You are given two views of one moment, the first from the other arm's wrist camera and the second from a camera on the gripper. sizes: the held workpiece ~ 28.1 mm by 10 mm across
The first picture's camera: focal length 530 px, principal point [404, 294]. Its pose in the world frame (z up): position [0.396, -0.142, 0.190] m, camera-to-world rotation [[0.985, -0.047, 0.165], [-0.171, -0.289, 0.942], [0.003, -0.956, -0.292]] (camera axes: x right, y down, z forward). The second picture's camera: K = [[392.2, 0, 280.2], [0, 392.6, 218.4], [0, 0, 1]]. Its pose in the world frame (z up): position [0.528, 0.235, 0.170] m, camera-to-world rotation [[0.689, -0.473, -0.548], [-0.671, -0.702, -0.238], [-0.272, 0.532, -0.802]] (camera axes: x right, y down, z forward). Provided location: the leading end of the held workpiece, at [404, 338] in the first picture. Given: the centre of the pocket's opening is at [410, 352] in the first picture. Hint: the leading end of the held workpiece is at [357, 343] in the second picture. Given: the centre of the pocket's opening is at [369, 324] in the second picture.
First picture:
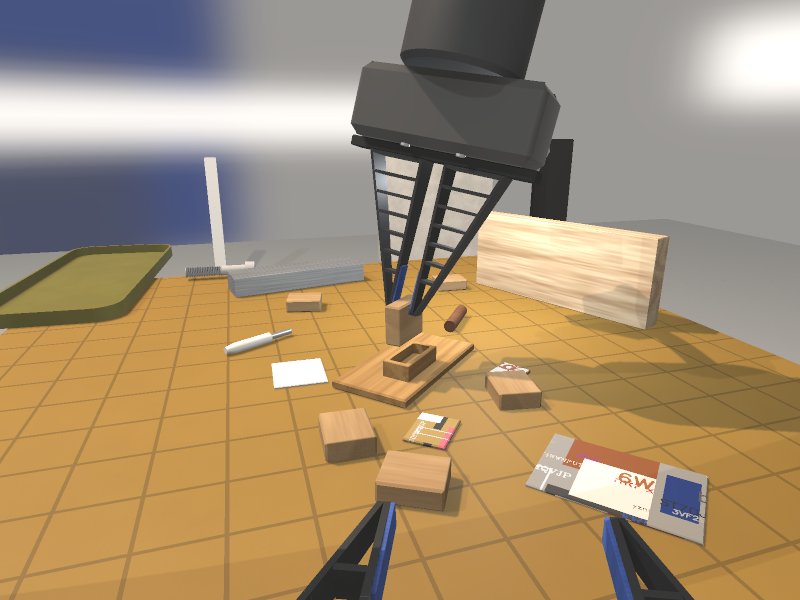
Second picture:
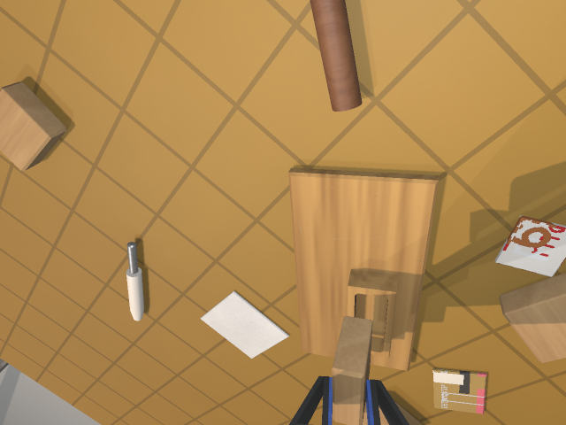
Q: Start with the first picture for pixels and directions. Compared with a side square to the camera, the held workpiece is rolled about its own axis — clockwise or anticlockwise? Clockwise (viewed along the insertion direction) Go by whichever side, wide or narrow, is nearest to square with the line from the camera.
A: Clockwise
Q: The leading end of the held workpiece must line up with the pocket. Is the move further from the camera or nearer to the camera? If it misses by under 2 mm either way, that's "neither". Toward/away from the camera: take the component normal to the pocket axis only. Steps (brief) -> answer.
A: The first picture: leading end at [404, 338], pocket at [410, 352]
The second picture: leading end at [357, 343], pocket at [369, 324]
Let g be the gap along the axis, d the offset away from the first picture's camera, and s the offset to the right in the first picture
s ≈ -3.5 mm
In the first picture it looks 8.6 mm out along the axis: 0.92 g + 0.4 d = 8.6
In the second picture it looks 7.4 mm out along the axis: 0.73 g - 0.58 d - 0.36 s = 7.4
Solving: g = 9.0 mm, d = 0.8 mm
Answer: neither
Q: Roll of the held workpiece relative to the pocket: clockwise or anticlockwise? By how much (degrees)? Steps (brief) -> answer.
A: Across its leading end, its midline runs from [398, 337] to [410, 339]
Matched to the pocket, that would run from [398, 337] to [410, 339]
So it's rolled about 0°
Answer: 0°
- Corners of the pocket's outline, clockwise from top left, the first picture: [389, 359], [413, 342], [430, 346], [406, 363]
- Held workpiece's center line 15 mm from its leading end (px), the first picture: [404, 314]
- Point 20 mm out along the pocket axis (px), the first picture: [410, 321]
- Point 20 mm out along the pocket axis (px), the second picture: [364, 368]
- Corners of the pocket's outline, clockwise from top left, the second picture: [354, 293], [388, 297], [383, 352], [352, 347]
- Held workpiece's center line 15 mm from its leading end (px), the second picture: [351, 377]
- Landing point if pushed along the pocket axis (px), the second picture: [360, 324]
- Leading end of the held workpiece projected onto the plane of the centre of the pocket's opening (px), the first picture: [404, 352]
